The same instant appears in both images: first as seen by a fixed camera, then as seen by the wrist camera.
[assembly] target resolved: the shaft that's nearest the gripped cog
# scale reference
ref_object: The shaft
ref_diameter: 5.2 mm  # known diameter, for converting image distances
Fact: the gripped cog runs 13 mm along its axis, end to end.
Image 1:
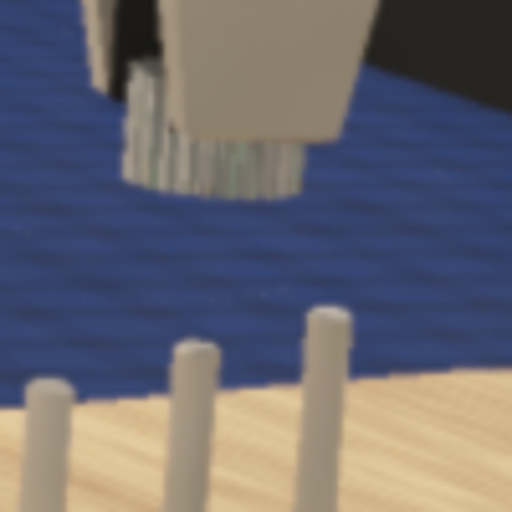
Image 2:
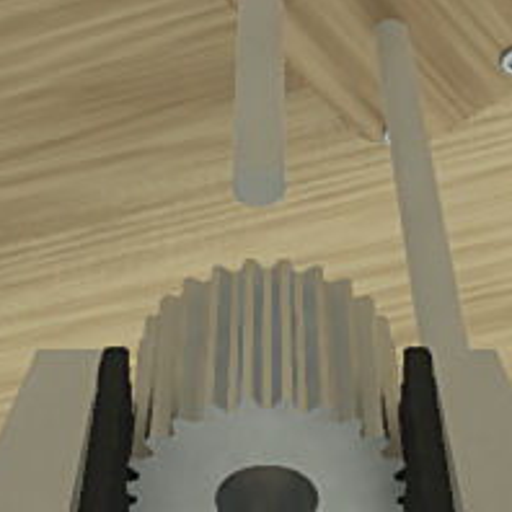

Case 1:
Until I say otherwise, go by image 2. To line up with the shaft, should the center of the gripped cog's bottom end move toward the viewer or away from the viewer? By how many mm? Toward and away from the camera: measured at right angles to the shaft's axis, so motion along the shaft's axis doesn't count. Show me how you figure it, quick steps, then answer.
Image 2: leading end at [267, 354], shaft at [258, 190]
Image 1: leading end at [212, 182], shaft at [197, 345]
Let g be the gap along the axis, d the offset away from image 2's camera, and s the offset to the right in image 2
s ≈ 0.8 mm
In image 2 it looks 12.6 mm out along the axis: 0.65 g + 0.76 d = 12.6
In image 1 it looks 18.4 mm out along the axis: 0.98 g + 0.07 d + 0.19 s = 18.4
Solving: g = 18.6 mm, d = 0.7 mm
=> toward, 0.7 mm

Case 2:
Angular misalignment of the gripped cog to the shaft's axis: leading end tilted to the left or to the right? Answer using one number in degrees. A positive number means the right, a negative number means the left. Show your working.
Leading end at [267, 354]
10 mm back along its center line: [266, 465]
If it were straight, that would be at [267, 466]
The difference has a component of 0.1 px to the left
At about 13.9 px/mm, that's 0.1 / 13.9 = 0.0 mm
Its tail end leans asin(0.0 / 10) = 0° that way
=> 0

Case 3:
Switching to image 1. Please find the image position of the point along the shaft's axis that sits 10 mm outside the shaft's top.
[203, 258]

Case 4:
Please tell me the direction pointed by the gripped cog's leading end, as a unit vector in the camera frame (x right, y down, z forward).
[-0.07, 0.99, 0.08]

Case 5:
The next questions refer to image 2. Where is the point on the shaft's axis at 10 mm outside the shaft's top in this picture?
[258, 269]

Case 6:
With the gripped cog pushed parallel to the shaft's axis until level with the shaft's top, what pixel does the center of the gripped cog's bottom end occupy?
[267, 196]

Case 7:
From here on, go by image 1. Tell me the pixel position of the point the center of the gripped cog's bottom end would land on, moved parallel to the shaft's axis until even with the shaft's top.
[200, 343]
